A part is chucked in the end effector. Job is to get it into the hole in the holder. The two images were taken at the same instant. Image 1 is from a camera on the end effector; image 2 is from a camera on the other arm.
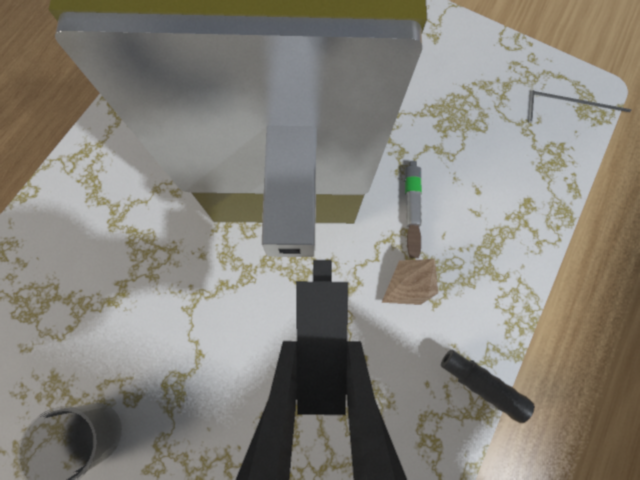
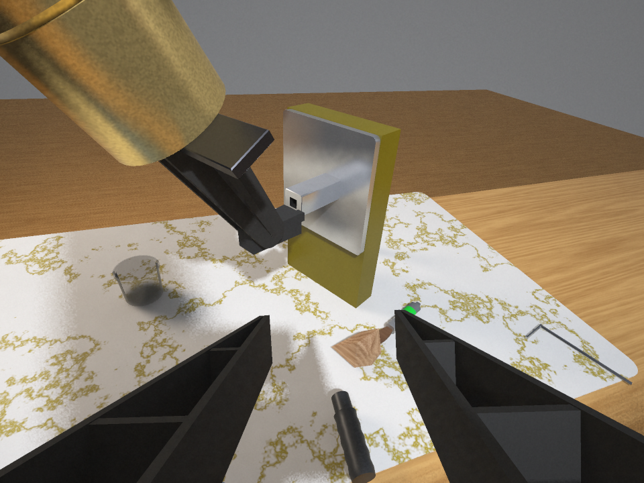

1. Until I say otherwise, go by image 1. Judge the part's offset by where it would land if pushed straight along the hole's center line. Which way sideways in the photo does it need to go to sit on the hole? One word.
left

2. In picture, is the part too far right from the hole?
Yes

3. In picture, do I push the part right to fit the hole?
No

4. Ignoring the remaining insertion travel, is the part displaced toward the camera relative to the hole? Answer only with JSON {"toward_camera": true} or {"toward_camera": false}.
{"toward_camera": false}
